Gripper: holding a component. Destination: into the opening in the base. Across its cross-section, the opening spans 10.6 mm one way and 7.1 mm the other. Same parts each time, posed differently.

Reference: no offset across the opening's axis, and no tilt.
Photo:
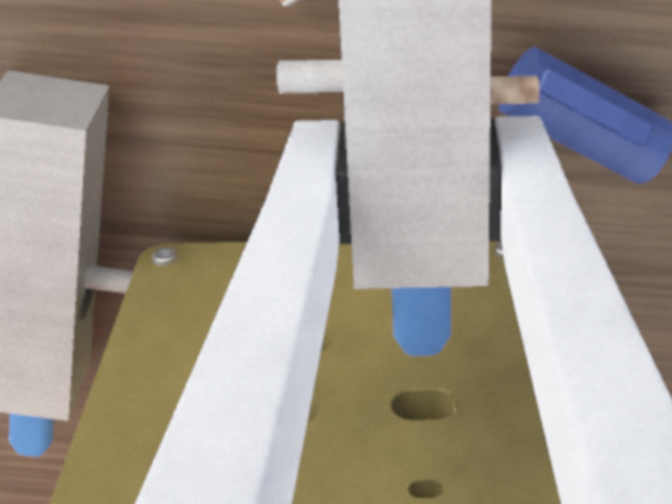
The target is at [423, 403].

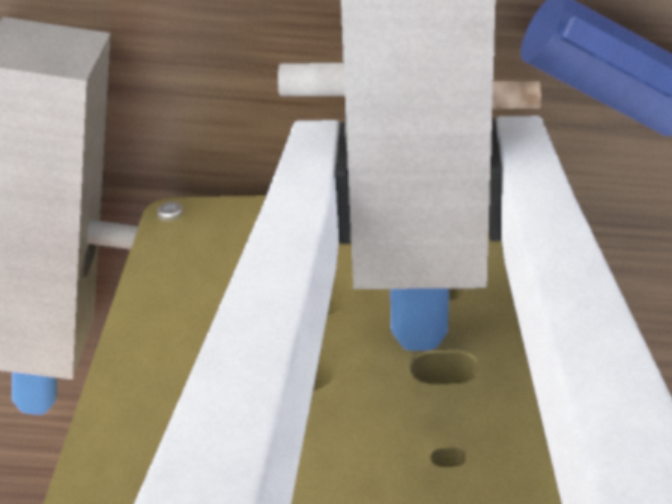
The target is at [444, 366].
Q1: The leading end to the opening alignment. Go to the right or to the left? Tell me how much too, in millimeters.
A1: right, 3.9 mm

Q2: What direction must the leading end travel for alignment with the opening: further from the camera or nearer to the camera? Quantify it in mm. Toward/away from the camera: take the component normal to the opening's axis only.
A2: nearer, 5.6 mm

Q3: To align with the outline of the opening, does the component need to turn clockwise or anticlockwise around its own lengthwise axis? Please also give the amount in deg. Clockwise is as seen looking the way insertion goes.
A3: 0°

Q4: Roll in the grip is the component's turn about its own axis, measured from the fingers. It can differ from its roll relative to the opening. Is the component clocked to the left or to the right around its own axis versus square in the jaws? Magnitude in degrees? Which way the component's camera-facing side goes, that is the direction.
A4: 0°
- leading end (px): [419, 342]
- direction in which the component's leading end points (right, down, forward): [0.01, 0.88, 0.48]

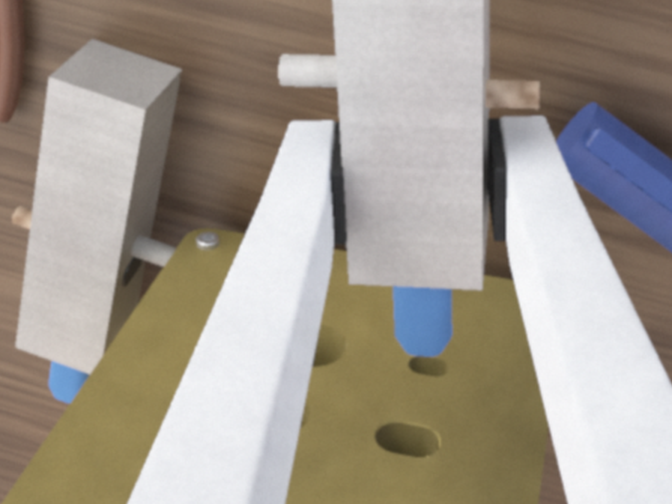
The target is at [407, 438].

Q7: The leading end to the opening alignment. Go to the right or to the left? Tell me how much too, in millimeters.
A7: left, 1.4 mm

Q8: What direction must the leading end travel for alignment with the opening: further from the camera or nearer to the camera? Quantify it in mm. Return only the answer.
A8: nearer, 2.4 mm

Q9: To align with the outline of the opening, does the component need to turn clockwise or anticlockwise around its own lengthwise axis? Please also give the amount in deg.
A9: clockwise, 5°

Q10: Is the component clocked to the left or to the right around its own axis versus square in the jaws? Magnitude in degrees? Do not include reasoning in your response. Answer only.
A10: left, 7°
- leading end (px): [423, 348]
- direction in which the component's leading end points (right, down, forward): [0.02, 0.90, 0.43]
